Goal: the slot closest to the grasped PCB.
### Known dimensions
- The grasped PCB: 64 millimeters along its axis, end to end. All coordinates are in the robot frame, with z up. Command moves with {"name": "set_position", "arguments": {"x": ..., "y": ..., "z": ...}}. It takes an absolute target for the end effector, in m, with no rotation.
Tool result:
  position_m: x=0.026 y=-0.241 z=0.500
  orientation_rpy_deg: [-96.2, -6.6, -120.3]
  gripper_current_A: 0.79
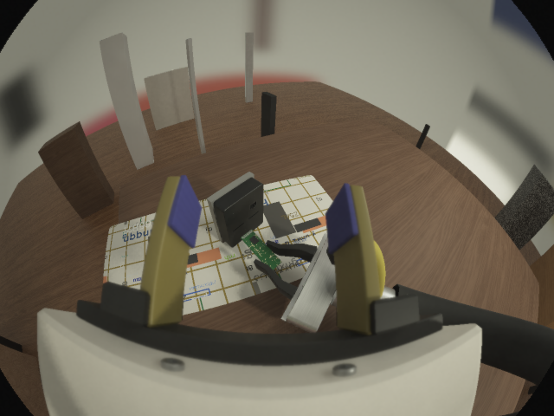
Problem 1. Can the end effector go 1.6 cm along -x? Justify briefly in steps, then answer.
Now at x=0.026 y=-0.241 z=0.500
Move by x=-0.016 y=0.000 z=0.000
x: 0.026 - 0.016 = 0.010
y: -0.241 + 0.000 = -0.241
z: 0.500 + 0.000 = 0.500
Final answer: {"name": "set_position", "arguments": {"x": 0.010, "y": -0.241, "z": 0.500}}
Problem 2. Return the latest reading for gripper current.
0.79 A
